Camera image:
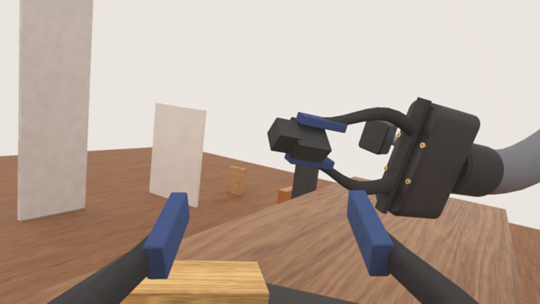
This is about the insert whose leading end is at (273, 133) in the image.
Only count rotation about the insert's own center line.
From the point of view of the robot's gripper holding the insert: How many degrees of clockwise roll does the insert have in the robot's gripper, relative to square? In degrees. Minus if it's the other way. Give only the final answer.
-31.6
